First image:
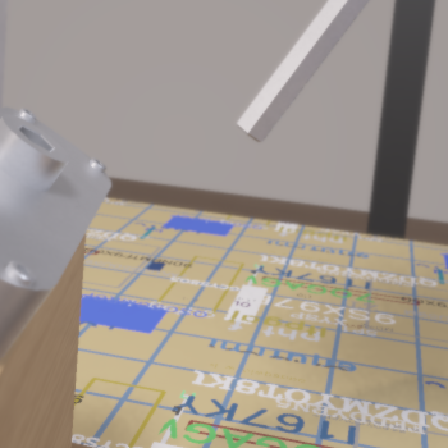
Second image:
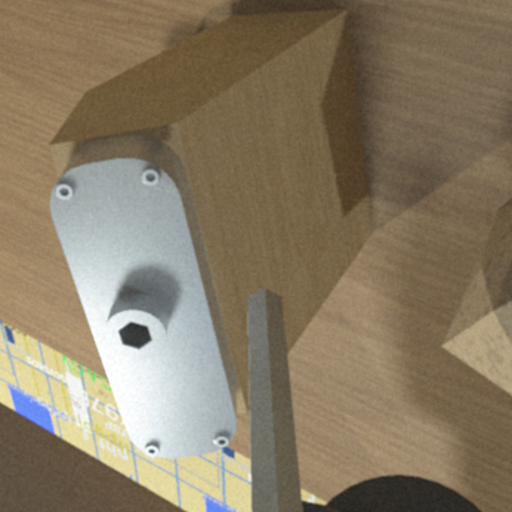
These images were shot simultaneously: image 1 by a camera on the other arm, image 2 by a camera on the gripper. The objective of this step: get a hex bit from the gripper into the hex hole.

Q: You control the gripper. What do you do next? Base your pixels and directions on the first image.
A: Turn the hex bit 10 degrees anticlockwise, as seen from its rear end. Move the hex bit 35 mm to the left and 22 mm toward the viewer. Then push it straight in.
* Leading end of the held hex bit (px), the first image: (248, 134)
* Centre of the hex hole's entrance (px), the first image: (36, 138)
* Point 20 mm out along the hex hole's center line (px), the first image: (94, 55)
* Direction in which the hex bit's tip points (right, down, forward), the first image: [-0.59, 0.80, 0.15]
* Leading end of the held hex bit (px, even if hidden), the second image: (264, 302)
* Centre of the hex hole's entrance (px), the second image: (135, 335)
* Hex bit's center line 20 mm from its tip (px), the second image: (268, 372)
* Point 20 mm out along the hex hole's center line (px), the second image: (122, 393)
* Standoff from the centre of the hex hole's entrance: 23 mm
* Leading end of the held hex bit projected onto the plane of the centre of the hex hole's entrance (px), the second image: (261, 242)
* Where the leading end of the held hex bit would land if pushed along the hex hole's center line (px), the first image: (186, 217)
